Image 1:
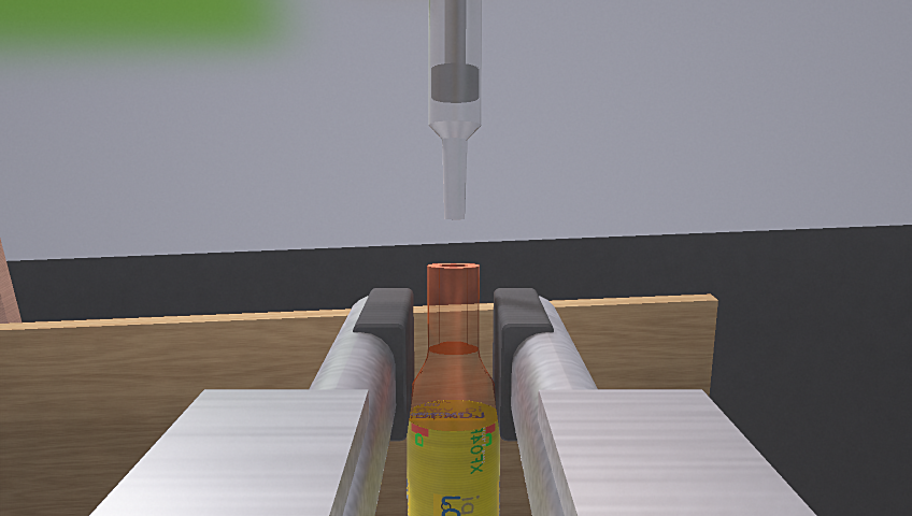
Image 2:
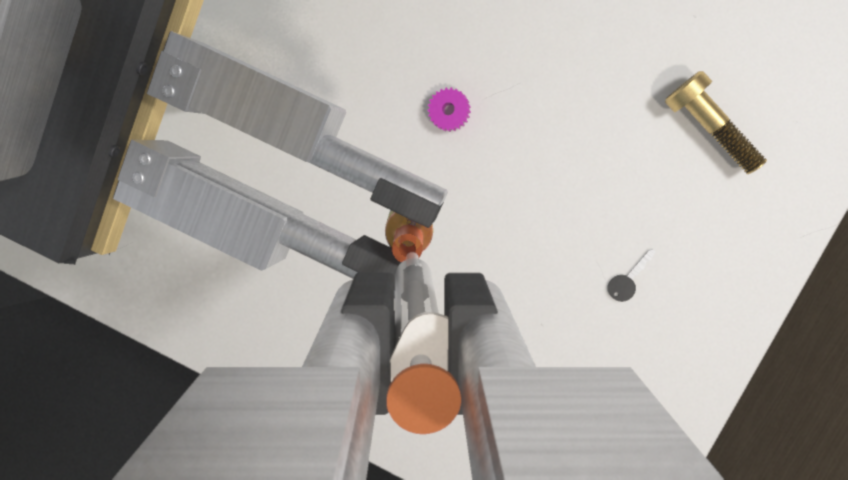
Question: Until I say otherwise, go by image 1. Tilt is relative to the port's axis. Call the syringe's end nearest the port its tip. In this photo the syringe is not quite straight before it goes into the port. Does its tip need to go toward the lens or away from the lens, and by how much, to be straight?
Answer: Away from the lens, 2°

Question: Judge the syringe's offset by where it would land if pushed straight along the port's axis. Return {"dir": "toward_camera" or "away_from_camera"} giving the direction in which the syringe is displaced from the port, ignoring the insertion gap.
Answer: {"dir": "away_from_camera"}
